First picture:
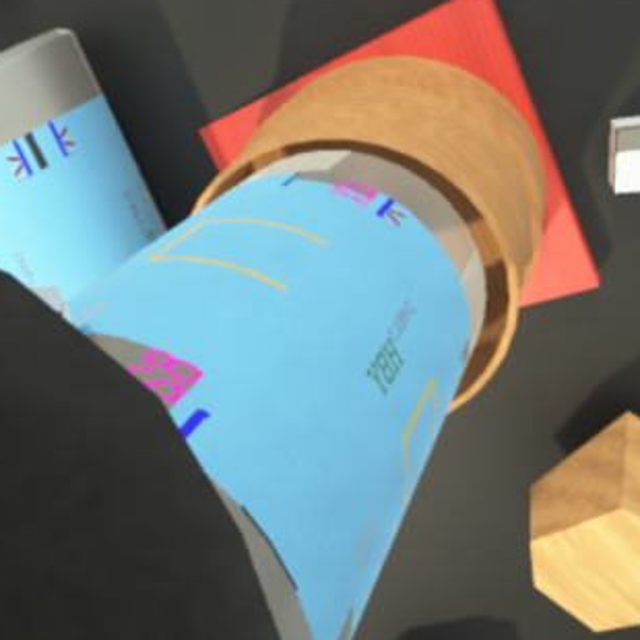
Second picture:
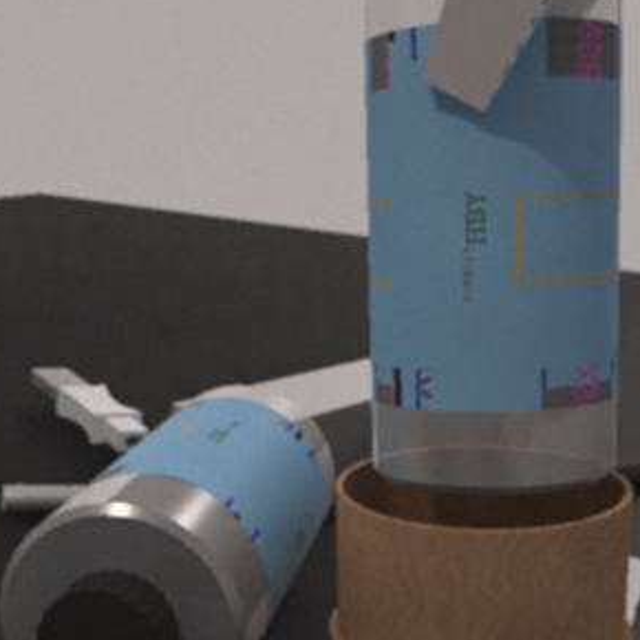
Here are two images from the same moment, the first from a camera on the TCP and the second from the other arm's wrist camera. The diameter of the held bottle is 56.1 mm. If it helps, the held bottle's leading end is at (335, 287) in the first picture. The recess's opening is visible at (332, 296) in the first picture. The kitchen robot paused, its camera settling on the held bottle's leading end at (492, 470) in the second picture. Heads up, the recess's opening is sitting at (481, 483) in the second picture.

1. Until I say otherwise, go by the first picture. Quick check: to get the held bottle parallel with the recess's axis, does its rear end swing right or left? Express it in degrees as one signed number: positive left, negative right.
-5
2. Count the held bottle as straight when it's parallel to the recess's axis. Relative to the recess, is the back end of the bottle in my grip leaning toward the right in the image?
No
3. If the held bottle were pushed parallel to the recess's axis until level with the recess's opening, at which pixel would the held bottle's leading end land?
(338, 282)
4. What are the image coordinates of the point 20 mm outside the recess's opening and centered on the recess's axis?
(306, 342)
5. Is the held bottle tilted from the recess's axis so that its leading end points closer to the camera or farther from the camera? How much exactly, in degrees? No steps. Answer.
farther, 2°
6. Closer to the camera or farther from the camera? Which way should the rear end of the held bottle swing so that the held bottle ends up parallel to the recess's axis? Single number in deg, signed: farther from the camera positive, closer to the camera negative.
+2
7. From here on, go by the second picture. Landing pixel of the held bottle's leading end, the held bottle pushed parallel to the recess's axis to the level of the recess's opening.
(492, 480)
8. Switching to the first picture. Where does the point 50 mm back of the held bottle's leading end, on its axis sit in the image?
(238, 403)
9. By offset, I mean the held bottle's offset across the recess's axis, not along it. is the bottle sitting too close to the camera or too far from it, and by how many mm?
too close to the camera, 3.5 mm
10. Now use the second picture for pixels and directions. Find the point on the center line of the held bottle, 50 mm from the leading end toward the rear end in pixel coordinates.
(491, 256)
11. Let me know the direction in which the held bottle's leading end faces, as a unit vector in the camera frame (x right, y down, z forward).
[0.03, 0.98, 0.19]
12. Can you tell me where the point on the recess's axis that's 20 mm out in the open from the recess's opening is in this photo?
(483, 400)
